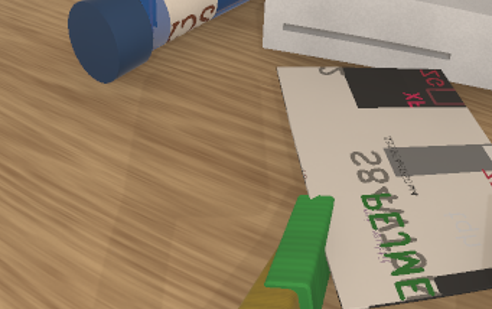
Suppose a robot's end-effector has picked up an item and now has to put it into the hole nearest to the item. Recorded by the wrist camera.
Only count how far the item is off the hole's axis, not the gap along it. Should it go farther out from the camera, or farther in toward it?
Farther in toward the camera, 4.3 mm.
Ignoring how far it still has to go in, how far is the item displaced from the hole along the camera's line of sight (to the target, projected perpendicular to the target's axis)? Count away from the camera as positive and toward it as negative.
+4.3 mm
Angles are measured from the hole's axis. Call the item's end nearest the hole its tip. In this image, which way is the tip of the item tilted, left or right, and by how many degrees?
Left, 22 degrees
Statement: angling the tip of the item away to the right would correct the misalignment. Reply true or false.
true
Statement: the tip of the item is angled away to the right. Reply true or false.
false
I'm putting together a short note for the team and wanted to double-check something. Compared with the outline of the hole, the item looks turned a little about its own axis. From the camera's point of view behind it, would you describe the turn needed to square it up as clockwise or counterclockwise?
Counterclockwise
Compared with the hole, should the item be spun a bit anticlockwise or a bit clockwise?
anticlockwise
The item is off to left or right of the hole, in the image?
Right
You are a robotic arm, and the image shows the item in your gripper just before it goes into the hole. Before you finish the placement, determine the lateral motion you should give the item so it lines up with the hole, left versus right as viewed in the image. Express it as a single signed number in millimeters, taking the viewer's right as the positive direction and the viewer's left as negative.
-1.3 mm
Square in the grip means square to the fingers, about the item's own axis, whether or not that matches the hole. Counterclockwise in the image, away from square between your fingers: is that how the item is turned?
No
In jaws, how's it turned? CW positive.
+13°
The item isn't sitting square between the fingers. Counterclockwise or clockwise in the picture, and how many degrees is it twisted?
Clockwise, 13°
